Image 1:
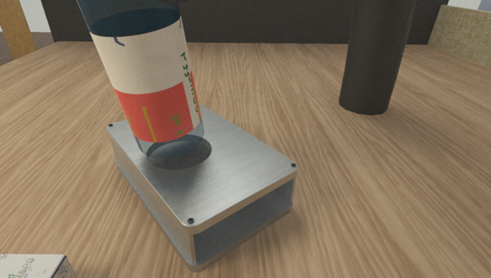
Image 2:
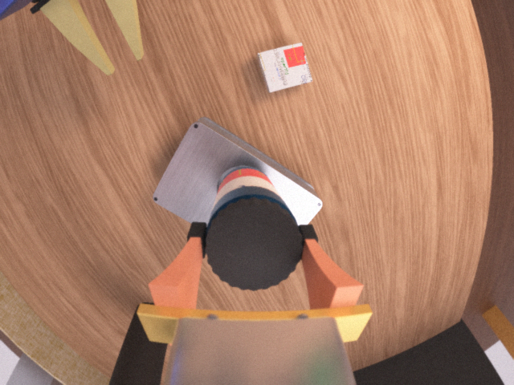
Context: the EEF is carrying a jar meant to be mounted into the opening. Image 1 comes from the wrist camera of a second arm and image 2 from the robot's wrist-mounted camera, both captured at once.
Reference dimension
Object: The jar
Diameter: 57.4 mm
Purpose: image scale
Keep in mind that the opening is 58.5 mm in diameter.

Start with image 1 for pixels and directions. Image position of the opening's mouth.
(179, 150)

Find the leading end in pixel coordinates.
(171, 136)

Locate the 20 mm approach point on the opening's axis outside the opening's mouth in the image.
(177, 131)

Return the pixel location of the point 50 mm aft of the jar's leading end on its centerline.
(156, 86)

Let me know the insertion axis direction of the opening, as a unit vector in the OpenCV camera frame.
[-0.02, 0.85, 0.52]

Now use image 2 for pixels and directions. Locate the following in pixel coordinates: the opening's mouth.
(242, 190)

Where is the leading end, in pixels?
(245, 193)

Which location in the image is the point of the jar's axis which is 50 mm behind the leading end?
(247, 206)

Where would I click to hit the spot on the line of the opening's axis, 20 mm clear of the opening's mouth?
(242, 198)

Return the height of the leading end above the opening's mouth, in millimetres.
16 mm

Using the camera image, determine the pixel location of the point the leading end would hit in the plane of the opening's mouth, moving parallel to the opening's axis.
(245, 187)

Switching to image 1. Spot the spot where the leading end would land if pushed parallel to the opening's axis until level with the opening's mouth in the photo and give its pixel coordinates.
(173, 151)

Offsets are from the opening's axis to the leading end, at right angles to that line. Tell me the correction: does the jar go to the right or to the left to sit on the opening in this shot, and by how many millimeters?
To the right, 5 millimeters

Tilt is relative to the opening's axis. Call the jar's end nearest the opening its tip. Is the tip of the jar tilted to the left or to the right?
The tip is tilted to the right.

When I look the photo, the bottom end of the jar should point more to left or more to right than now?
left

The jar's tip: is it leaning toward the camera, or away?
away

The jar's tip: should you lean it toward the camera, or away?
toward
